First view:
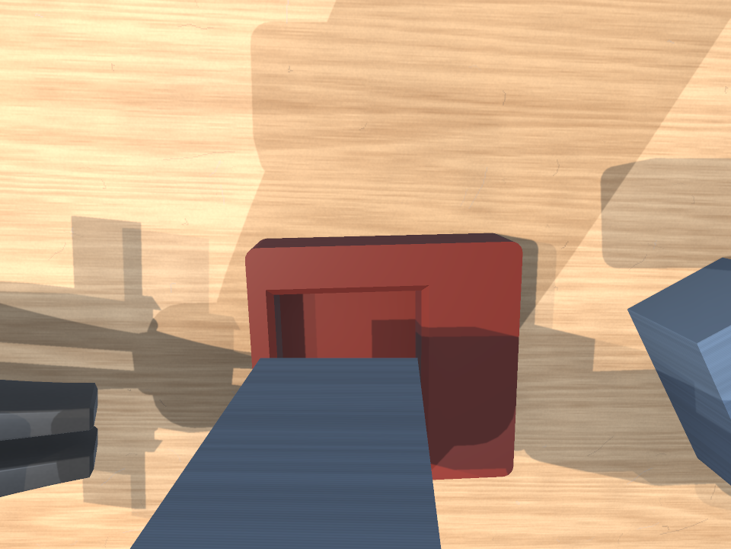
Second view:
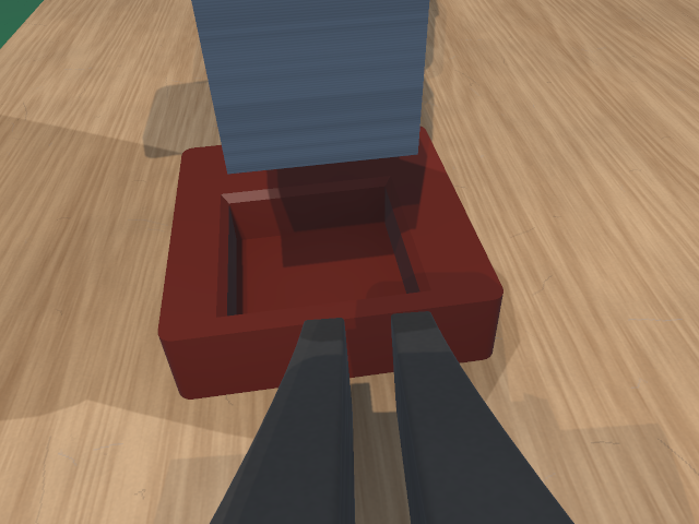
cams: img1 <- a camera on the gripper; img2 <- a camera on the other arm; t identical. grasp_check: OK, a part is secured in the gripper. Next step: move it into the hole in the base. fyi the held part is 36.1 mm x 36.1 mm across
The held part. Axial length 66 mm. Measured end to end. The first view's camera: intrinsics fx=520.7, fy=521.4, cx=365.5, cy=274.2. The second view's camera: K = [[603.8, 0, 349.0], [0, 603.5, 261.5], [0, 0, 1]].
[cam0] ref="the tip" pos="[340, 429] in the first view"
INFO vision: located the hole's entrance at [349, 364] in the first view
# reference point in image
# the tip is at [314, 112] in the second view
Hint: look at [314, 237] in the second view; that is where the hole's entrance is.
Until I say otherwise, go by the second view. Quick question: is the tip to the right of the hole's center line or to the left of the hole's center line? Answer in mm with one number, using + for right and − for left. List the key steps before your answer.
Tip at [314, 112], hole at [314, 237]
Gap along the axis ≈ 35.2 mm
Pushed straight in, it lands at [325, 243]
Its miss has a component of 9.6 px right
Scale that way ≈ 4.02 px/mm
Offset = 9.6 / 4.02 = 2.4 mm
Answer: +2.4
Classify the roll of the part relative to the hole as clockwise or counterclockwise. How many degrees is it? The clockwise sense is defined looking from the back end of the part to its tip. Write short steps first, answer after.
Across its tip, its midline runs from [227, 121] to [399, 104]
Matched to the hole, that would run from [227, 121] to [399, 104]
So it's rolled about 0°
Answer: 0 degrees
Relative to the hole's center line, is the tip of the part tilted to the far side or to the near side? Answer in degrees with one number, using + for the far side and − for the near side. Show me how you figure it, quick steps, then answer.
If it were straight, the part would be seen about 63° from end-on
It's seen about 58° from end-on
Its back end leans 63 - 58 = 5° to the near side, so its tip points to the far side
Answer: +5
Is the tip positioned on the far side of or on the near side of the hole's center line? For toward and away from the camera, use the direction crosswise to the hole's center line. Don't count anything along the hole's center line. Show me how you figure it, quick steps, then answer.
The second view: tip at [314, 112], hole at [314, 237]
The first view: tip at [340, 429], hole at [349, 364]
Let g be the gap along the axis, d the offset away from the second view's camera, and s the offset to the right in the second view
s ≈ 2.4 mm
In the second view it looks 25.9 mm out along the axis: 0.78 g + 0.62 d - 0.01 s = 25.9
In the first view it looks -2.9 mm across the axis (right is positive): 1.0 d - 0.06 s = -2.9
Solving: g = 35.4 mm, d = -2.8 mm
Answer: near side
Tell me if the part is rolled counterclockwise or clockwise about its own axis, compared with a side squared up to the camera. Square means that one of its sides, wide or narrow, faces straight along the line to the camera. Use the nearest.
counterclockwise
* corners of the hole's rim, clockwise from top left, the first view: [272, 296], [422, 292], [422, 428], [280, 434]
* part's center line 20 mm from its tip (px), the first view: [330, 480]
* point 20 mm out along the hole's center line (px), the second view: [308, 169]
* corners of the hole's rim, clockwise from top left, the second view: [227, 197], [385, 180], [420, 285], [225, 309]
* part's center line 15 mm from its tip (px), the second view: [309, 44]
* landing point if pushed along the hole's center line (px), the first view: [340, 372]
